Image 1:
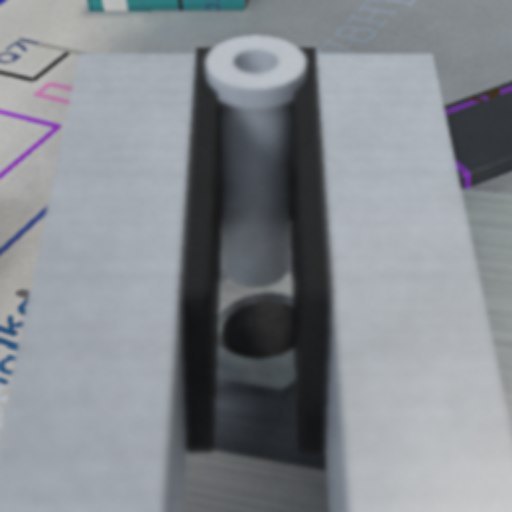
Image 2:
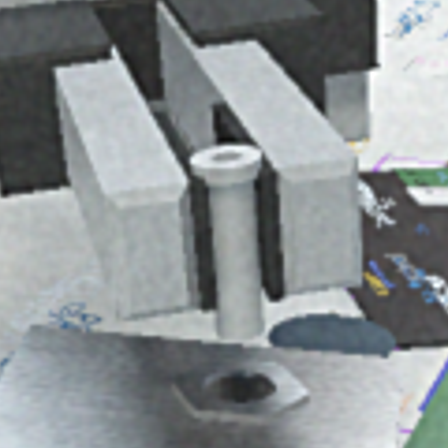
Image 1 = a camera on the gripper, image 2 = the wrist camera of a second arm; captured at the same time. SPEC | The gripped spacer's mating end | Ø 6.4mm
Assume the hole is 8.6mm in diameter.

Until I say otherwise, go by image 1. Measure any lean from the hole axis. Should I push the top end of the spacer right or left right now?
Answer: Left
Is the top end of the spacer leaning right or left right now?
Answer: Right
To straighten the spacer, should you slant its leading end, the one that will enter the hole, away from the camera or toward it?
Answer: toward
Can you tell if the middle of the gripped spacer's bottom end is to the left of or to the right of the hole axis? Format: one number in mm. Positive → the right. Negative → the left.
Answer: 0.2
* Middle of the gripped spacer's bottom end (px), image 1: [255, 265]
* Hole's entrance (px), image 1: [262, 324]
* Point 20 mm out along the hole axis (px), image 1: [238, 160]
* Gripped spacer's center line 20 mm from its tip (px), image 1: [255, 92]
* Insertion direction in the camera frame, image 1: [0.12, 0.84, 0.53]
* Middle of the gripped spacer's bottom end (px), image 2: [240, 331]
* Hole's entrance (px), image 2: [239, 385]
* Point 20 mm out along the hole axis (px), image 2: [246, 242]
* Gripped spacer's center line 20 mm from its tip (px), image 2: [228, 182]
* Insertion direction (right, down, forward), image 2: [-0.03, 0.85, 0.53]
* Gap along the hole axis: 7.7 mm
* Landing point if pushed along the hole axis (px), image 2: [237, 385]
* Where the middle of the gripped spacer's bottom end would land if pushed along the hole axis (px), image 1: [264, 325]
